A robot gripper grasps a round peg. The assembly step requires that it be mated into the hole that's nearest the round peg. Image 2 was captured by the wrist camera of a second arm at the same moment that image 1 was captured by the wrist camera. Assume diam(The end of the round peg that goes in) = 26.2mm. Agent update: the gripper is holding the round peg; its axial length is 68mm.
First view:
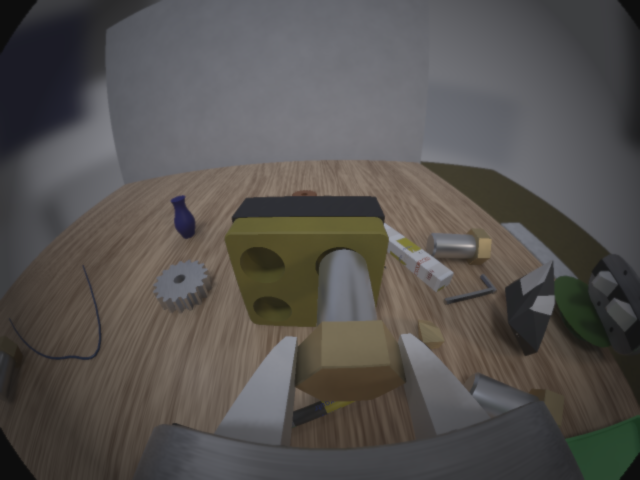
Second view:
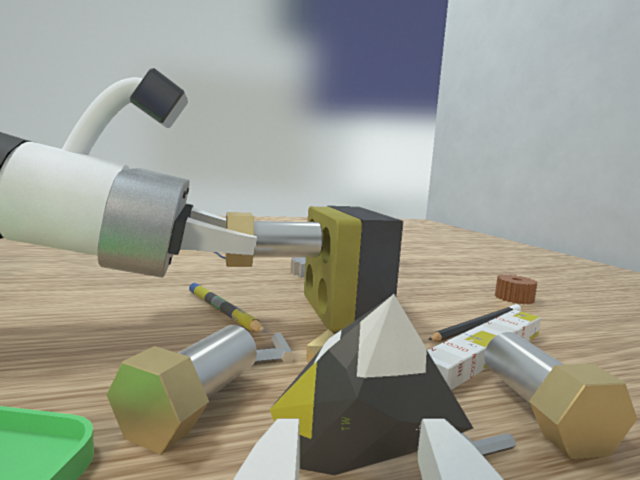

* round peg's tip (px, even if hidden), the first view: (343, 266)
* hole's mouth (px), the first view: (339, 266)
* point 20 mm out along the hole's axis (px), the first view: (340, 291)
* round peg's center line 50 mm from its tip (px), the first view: (348, 346)
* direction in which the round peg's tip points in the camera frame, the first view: [0.00, -0.55, 0.83]
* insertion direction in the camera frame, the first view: [0.00, -0.55, 0.83]
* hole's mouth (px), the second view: (325, 245)
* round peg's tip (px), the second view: (319, 239)
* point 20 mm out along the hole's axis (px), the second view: (299, 244)
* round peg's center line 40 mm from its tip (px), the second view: (266, 239)
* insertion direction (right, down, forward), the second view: [0.97, 0.01, 0.25]
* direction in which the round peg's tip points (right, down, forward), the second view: [0.97, 0.01, 0.25]
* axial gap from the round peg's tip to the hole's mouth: 5 mm
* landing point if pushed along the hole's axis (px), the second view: (326, 240)
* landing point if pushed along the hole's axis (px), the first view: (342, 260)

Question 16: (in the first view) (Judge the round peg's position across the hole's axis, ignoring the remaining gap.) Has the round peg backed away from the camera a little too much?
No

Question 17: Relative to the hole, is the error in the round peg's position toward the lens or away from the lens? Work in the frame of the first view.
Toward the lens

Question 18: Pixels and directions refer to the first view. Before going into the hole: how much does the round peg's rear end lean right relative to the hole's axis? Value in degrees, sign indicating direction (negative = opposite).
0

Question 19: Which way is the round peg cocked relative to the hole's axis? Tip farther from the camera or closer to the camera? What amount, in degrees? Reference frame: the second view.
0°
